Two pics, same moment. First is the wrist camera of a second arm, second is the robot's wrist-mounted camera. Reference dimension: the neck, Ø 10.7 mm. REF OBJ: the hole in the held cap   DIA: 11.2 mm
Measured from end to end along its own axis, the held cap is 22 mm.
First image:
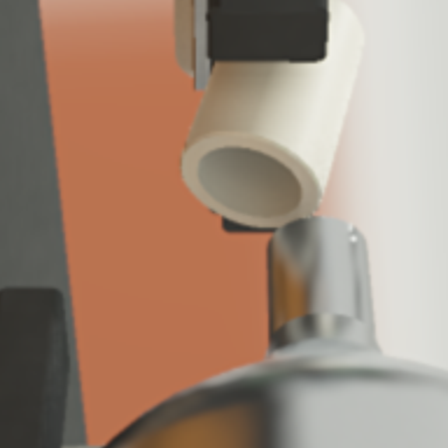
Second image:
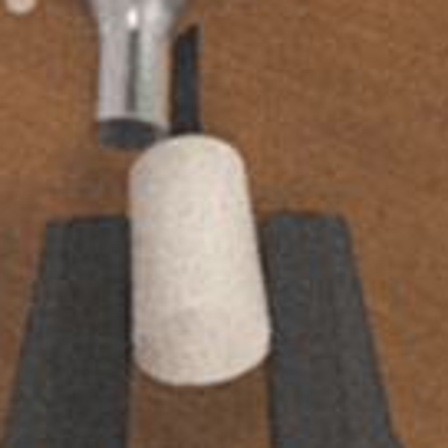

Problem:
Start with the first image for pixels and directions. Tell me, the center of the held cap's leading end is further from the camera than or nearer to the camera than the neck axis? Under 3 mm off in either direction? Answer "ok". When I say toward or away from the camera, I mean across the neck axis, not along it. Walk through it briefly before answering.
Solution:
The first image: leading end at (249, 182), neck at (316, 248)
The second image: leading end at (186, 173), neck at (128, 134)
Let g be the gap along the axis, d the offset away from the first image's camera, and s the offset to the right in the first image
s ≈ -6.8 mm
In the first image it looks 6.9 mm out along the axis: 0.77 g - 0.63 d - 0.02 s = 6.9
In the second image it looks 8.0 mm across the axis (right is positive): -1.0 d - 0.03 s = 8.0
Solving: g = 2.4 mm, d = -7.8 mm
Answer: nearer
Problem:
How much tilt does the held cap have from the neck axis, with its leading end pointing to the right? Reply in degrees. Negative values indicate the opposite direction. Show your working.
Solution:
Leading end at (249, 182)
10 mm back along its center line: (272, 109)
If it were straight, that would be at (248, 112)
The difference has a component of 24.8 px to the right
At about 9.24 px/mm, that's 24.8 / 9.24 = 2.7 mm
Its rear end leans asin(2.7 / 10) = 16° that way, so its leading end points to the left
Answer: -16
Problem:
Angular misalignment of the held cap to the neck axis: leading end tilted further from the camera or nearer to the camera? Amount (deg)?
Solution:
4 deg further
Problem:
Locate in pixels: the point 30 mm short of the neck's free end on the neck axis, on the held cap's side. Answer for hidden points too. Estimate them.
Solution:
(304, 50)
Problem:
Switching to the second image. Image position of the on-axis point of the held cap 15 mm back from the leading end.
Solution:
(197, 284)
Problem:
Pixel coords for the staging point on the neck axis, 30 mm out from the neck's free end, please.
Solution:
(115, 417)
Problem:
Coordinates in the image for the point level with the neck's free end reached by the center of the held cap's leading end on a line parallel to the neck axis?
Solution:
(186, 156)
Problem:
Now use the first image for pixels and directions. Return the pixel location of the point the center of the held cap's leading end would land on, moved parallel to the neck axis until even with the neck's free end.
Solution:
(249, 200)
